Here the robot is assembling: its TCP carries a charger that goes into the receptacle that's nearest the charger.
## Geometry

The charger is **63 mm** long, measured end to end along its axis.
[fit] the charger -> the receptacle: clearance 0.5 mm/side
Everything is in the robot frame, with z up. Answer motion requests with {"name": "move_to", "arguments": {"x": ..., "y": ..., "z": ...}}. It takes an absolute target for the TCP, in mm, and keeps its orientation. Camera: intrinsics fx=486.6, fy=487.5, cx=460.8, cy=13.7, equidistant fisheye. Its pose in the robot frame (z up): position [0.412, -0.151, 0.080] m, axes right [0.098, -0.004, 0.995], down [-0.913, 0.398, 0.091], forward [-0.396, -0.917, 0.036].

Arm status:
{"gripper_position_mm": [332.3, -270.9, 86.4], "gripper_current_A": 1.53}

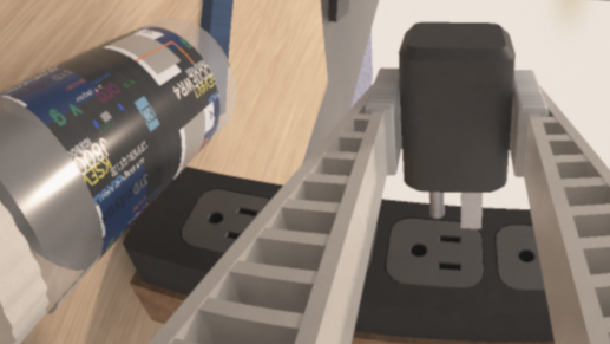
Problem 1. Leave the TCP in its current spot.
{"name": "move_to", "arguments": {"x": 332.3, "y": -270.9, "z": 86.4}}
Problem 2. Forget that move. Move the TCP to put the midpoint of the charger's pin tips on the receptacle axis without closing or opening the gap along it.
{"name": "move_to", "arguments": {"x": 332.3, "y": -270.9, "z": 81.3}}
